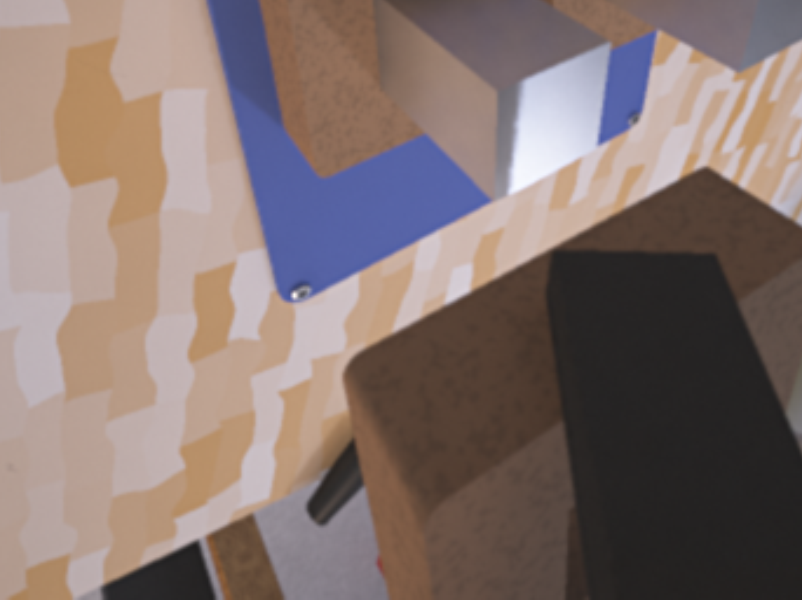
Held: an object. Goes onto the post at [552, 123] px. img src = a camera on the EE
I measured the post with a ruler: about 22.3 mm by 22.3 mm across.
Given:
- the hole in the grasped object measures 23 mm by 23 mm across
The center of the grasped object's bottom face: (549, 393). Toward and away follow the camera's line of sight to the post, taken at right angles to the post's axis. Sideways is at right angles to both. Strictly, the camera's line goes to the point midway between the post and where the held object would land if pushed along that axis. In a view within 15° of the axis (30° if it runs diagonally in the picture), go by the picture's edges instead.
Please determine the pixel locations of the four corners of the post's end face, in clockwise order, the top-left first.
(497, 91), (611, 41), (596, 148), (494, 202)
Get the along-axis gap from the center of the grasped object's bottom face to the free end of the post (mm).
24.4
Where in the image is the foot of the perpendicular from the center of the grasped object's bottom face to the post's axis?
(676, 221)
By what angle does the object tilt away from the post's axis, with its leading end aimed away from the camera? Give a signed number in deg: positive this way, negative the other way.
5.4
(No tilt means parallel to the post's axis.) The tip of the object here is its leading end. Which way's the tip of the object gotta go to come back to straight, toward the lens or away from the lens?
Toward
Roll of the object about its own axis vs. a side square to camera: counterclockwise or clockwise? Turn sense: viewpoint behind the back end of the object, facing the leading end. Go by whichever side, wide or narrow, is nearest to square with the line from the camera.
clockwise
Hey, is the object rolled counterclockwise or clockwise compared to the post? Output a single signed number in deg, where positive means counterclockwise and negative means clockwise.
-0.3
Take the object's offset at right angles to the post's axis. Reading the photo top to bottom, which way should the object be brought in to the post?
Toward the top
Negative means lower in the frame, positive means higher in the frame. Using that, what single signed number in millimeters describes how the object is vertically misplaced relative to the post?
-28.4 mm
